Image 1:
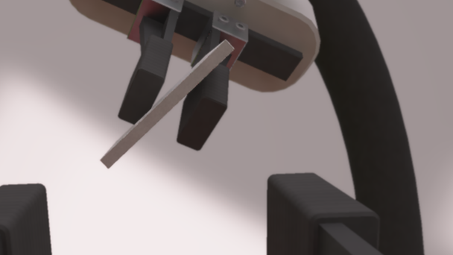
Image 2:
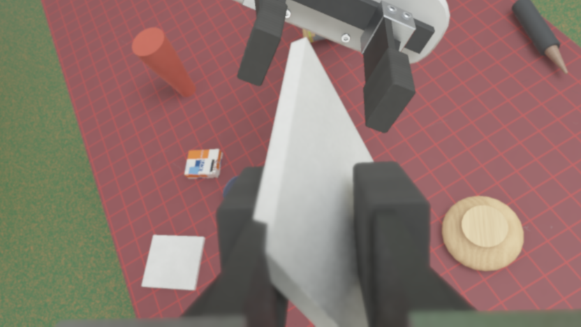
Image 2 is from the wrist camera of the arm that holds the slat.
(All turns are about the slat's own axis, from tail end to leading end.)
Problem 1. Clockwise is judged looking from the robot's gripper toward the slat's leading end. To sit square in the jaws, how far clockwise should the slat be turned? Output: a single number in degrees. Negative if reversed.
+23

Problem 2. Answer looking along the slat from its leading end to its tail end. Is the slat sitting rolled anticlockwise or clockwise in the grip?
clockwise

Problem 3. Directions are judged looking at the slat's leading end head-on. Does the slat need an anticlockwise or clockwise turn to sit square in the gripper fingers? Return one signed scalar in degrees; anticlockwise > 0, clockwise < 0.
+23
